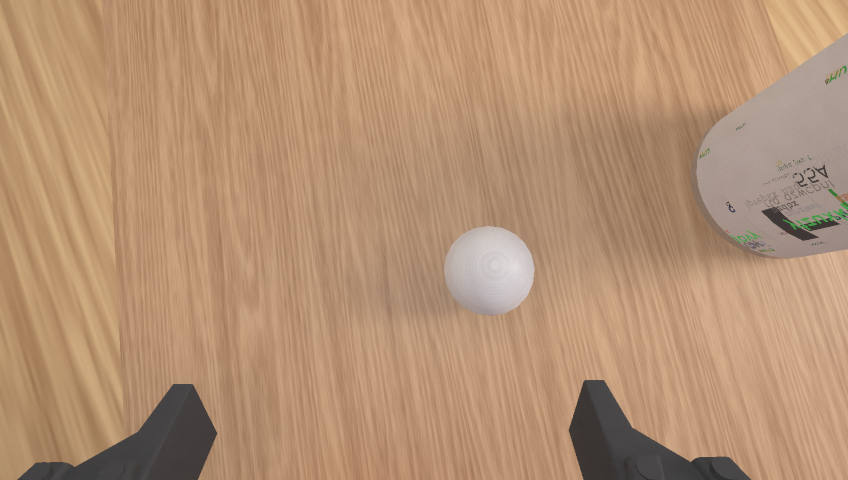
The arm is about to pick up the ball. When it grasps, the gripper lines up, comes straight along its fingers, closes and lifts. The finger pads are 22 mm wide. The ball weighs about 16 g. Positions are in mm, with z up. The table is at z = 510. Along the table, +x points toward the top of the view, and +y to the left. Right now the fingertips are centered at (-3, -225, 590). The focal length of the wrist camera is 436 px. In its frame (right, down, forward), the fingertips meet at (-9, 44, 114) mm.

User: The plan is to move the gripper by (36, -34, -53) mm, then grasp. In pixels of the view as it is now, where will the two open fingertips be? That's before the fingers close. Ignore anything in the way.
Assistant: (366, 288) and (611, 285)

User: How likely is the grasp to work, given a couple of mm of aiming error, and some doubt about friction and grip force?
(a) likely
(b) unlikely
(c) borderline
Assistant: c

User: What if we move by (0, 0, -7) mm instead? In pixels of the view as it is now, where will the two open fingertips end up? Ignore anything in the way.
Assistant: (217, 405) and (567, 402)

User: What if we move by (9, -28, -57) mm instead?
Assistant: (351, 356) and (598, 354)

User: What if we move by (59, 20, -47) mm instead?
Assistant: (227, 226) and (474, 223)
